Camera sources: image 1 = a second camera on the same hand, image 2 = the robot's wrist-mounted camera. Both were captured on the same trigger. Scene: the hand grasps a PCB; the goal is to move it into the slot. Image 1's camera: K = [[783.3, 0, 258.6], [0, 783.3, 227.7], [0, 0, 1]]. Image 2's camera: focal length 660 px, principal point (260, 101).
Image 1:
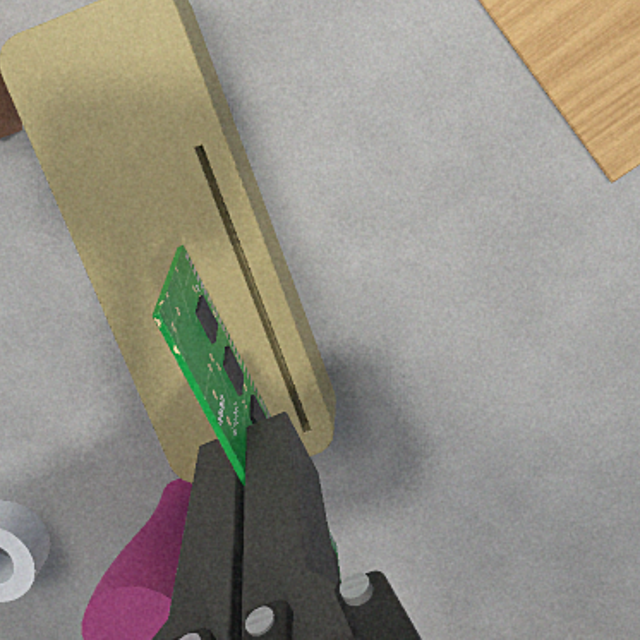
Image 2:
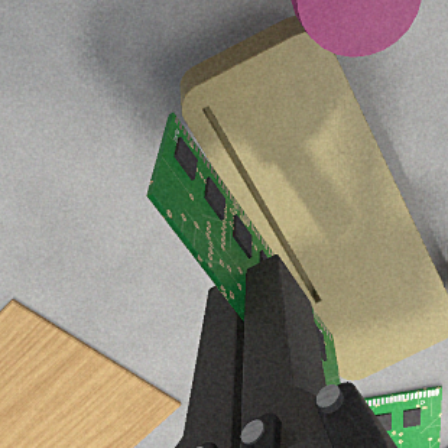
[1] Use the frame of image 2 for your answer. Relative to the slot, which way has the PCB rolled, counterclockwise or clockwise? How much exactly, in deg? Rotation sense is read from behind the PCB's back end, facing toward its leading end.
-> 5 degrees counterclockwise

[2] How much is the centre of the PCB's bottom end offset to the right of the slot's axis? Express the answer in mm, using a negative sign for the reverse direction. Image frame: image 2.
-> -4.6

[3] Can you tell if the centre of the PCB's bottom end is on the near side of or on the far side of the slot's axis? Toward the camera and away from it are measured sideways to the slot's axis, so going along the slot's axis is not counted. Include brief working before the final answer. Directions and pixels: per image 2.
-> Image 2: leading end at (257, 233), slot at (266, 212)
Image 1: leading end at (261, 403), slot at (255, 295)
Let g be the gap along the axis, d the offset away from image 2's camera, and s the offset to the right in image 2
s ≈ -4.6 mm
In image 2 it looks 5.4 mm out along the axis: 0.54 g + 0.84 d + 0.01 s = 5.4
In image 1 it looks 25.2 mm out along the axis: 0.37 g - 0.84 d + 0.4 s = 25.2
Solving: g = 35.7 mm, d = -16.5 mm
Answer: Near side
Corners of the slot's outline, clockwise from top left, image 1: (196, 152), (204, 150), (309, 426), (302, 428)
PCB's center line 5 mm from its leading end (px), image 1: (261, 413)
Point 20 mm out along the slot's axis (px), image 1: (245, 321)
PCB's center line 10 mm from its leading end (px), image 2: (257, 253)
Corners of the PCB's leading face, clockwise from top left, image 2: (173, 120), (178, 118), (329, 330), (325, 333)
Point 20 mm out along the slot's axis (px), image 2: (274, 244)
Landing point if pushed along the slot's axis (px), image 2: (244, 176)
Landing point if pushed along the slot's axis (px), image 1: (276, 345)

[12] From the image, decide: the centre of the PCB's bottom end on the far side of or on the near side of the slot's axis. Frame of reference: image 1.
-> Far side

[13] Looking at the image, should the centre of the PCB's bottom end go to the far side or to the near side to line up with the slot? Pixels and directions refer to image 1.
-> Near side
